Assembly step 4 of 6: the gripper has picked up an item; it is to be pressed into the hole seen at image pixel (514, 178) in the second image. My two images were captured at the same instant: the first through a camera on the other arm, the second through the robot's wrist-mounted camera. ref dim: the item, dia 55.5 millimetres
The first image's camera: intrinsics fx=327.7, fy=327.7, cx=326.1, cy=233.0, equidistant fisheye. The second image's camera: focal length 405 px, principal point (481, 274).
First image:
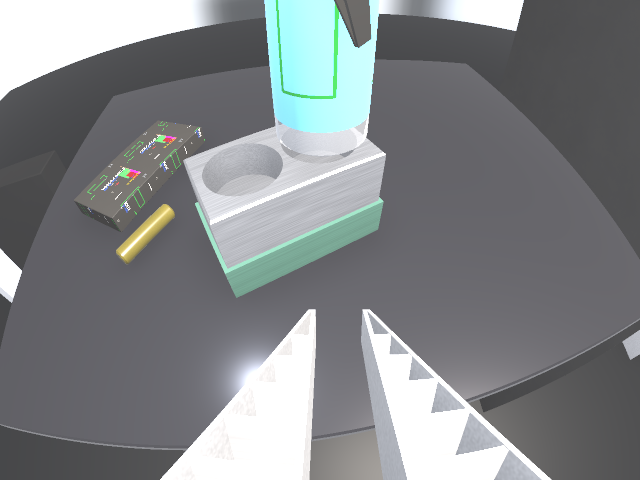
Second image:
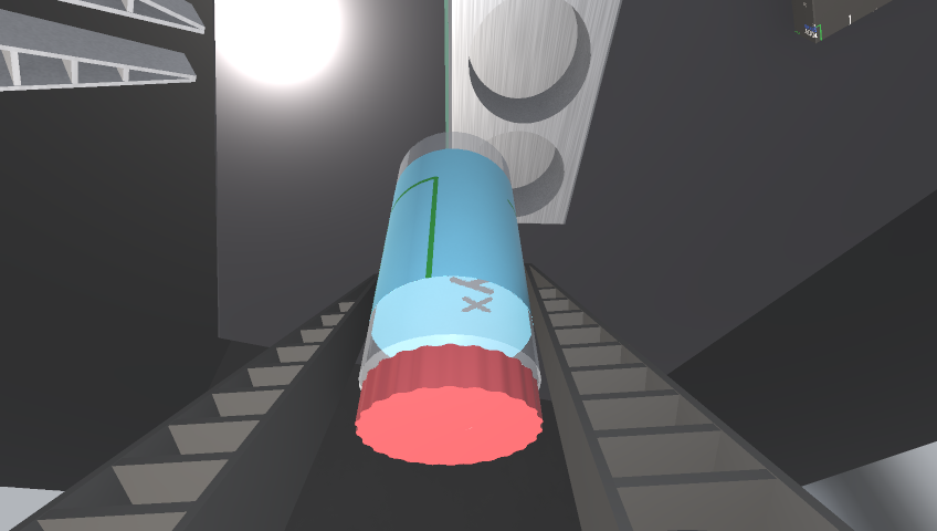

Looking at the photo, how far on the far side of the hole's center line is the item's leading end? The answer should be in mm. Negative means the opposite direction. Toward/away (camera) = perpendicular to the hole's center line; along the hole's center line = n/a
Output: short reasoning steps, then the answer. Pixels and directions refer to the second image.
The second image: leading end at (454, 182), hole at (514, 178)
The first image: leading end at (321, 131), hole at (318, 139)
Let g be the gap along the axis, d the offset away from the second image's camera, and s the offset to the right in the second image
s ≈ -32.6 mm
In the second image it looks -3.5 mm out along the axis: 0.55 g + 0.83 d + 0.1 s = -3.5
In the first image it looks 5.3 mm out along the axis: 0.82 g + 0.35 d + 0.45 s = 5.3
Solving: g = 34.1 mm, d = -22.9 mm
Answer: -22.9
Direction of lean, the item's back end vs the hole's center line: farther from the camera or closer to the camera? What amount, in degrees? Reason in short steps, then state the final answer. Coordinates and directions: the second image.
Leading end at (454, 182)
50 mm back along its center line: (453, 250)
If it were straight, that would be at (453, 250)
The difference has a component of 0.0 px closer to the camera
At about 1.79 px/mm, that's 0.0 / 1.79 = 0.0 mm
Its back end leans asin(0.0 / 50) = 0° that way
Answer: 0 deg
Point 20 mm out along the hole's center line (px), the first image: (318, 117)
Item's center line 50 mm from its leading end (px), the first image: (321, 55)
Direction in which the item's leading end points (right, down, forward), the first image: [-0.01, 0.63, 0.78]
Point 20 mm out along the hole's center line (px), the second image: (517, 197)
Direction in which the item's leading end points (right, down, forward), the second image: [-0.04, -0.72, 0.69]
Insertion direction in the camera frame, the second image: [-0.04, -0.72, 0.69]
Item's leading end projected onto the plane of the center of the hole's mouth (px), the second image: (455, 148)
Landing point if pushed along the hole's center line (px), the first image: (321, 172)
